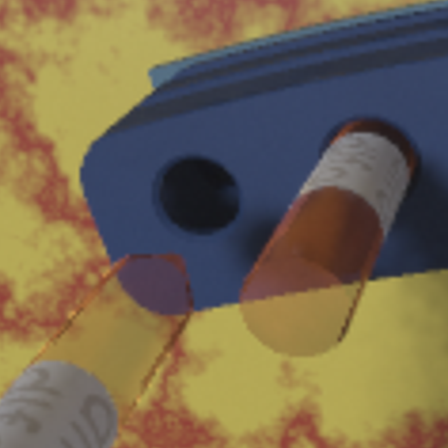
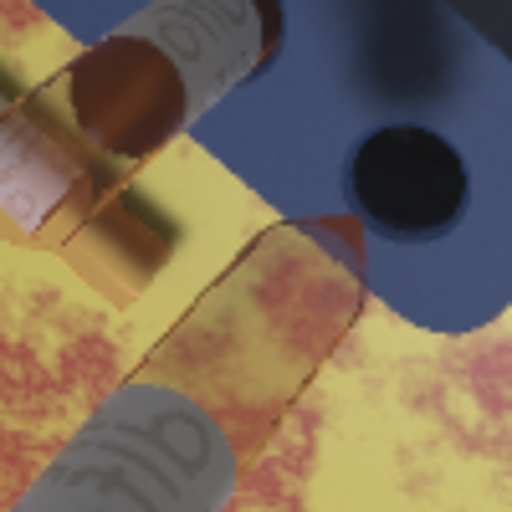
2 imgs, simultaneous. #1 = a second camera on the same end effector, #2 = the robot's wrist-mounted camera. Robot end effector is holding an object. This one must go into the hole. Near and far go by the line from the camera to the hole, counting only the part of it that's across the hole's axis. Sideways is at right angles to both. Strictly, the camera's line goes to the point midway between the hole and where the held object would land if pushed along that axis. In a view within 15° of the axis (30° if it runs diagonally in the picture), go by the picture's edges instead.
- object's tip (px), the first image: (174, 263)
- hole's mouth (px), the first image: (197, 199)
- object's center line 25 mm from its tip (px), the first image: (127, 324)
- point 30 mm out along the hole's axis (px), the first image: (143, 267)
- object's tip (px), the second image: (349, 227)
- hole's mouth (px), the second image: (405, 183)
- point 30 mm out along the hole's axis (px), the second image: (344, 275)
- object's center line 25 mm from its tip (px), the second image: (270, 320)
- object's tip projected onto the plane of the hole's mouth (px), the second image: (400, 156)
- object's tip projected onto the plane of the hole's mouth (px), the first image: (215, 208)
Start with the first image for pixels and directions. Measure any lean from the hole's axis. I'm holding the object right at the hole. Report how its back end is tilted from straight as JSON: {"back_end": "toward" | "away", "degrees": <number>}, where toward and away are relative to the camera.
{"back_end": "toward", "degrees": 5}
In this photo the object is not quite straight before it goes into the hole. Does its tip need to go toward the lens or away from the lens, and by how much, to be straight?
Toward the lens, 5°
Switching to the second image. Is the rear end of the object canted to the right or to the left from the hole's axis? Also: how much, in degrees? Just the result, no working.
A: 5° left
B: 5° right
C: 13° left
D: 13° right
A
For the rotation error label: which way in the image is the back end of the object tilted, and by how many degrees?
Left, 5°
